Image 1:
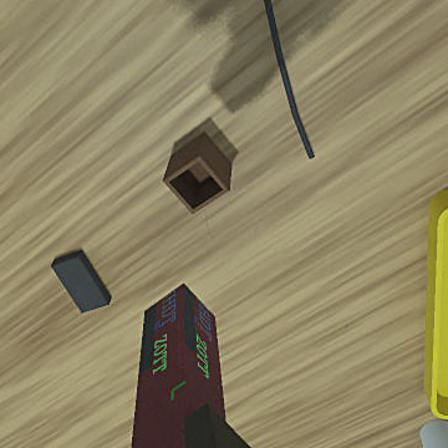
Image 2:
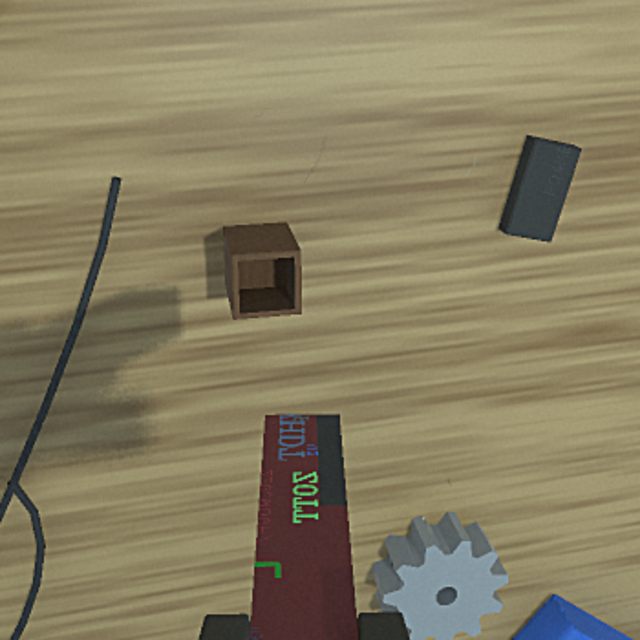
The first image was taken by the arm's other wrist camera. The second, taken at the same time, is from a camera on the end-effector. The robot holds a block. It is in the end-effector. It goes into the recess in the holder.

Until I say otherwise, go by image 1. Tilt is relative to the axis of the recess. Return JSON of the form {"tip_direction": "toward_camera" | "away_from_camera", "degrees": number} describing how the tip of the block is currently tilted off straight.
{"tip_direction": "away_from_camera", "degrees": 8}
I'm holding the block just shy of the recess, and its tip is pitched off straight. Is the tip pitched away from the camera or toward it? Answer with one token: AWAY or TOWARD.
AWAY
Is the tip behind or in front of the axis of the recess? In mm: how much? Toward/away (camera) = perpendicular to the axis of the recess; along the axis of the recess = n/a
2.6 mm in front
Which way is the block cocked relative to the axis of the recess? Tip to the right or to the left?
Left
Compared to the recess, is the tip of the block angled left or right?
Left.
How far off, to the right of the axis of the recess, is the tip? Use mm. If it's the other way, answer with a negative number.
3.1
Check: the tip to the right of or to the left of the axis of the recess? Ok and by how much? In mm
3.1 mm right
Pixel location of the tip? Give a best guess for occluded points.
(180, 312)
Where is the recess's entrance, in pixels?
(195, 185)
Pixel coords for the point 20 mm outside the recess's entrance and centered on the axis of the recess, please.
(190, 210)
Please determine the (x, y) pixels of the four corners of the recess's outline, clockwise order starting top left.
(168, 182), (198, 161), (223, 189), (193, 209)
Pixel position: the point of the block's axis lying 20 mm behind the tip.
(180, 358)
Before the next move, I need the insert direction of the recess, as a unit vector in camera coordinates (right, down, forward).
[0.12, -0.41, 0.90]
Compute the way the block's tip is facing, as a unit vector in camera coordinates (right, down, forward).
[-0.01, -0.31, 0.95]
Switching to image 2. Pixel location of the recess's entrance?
(267, 285)
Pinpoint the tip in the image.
(302, 443)
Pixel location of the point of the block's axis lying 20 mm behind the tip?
(303, 512)
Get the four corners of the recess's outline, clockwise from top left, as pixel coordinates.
(237, 261), (294, 257), (295, 309), (239, 313)
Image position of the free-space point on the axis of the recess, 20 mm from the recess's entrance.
(277, 315)
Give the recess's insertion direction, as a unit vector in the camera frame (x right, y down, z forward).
[-0.19, -0.29, 0.94]
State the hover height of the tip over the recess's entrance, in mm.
79.8
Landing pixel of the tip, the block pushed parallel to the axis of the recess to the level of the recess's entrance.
(253, 284)
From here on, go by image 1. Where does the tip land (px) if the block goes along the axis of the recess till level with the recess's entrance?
(204, 182)
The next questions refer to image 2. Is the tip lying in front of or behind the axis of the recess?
In front
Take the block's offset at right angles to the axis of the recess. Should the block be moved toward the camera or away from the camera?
away from the camera
